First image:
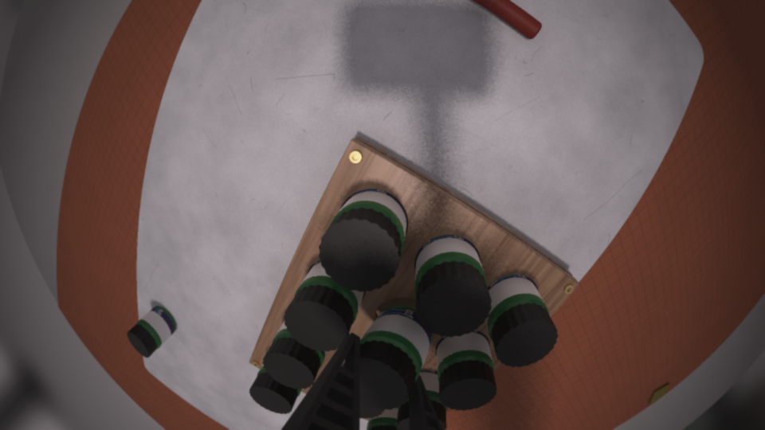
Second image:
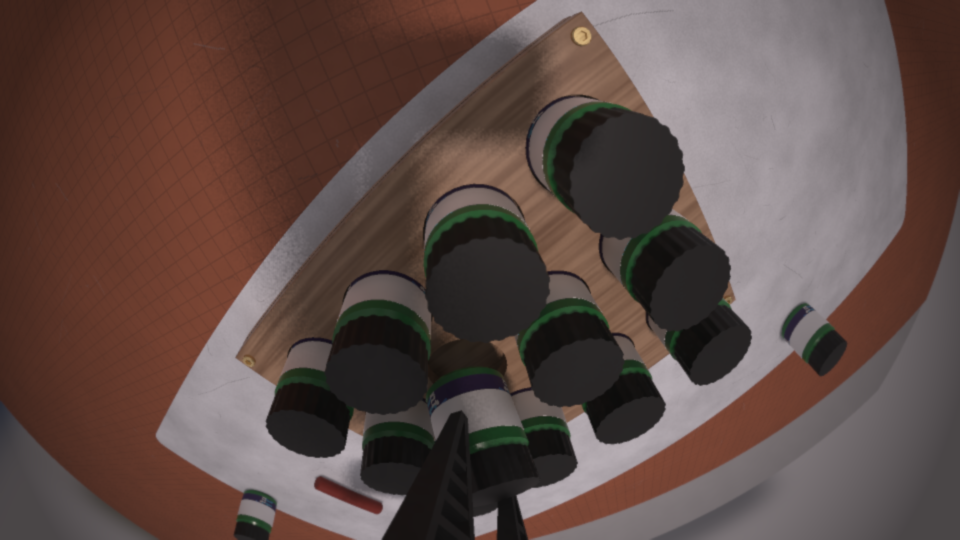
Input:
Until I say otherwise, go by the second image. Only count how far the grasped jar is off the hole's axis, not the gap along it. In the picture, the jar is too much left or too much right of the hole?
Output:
Too much left
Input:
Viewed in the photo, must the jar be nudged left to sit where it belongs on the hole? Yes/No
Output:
No
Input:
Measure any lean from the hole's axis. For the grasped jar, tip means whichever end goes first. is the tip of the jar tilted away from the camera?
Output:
no
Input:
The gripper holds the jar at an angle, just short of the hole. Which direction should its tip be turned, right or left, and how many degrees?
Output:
Right, 10 degrees
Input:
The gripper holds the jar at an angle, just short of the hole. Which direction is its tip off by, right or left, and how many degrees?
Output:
Left, 10 degrees
